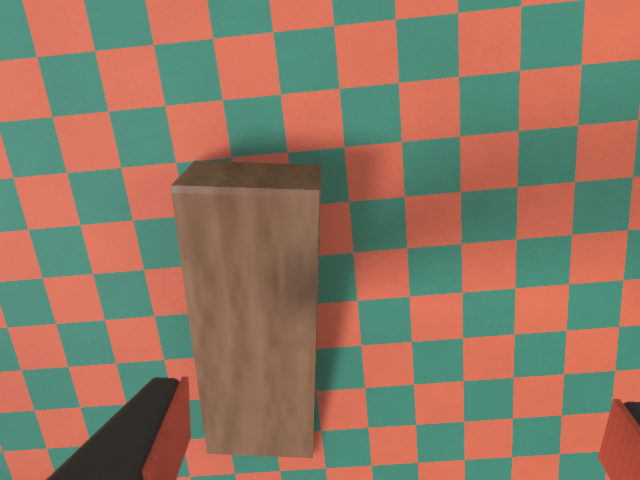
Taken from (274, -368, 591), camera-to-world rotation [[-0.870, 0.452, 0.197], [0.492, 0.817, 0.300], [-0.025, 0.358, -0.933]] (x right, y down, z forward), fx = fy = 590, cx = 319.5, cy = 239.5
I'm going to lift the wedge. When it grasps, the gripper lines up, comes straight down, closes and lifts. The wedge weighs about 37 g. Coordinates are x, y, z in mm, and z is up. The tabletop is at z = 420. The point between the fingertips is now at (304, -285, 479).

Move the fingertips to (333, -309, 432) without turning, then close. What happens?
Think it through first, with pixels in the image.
Open fingertips: (102, 290) and (417, 305)
Their height above the table: 12 mm
Way in: clear.
The fingers overlap it by 8 mm from their tips.
Width at the pads: 37 mm
Once gripped, the pads press on it head-on.
Weight: about 37 g
Center of mass: (255, 294), 1 mm horizontally from the middle of where it's gripped
The pads can hold that.
Answer: It's held firmly, and lifts cleanly.
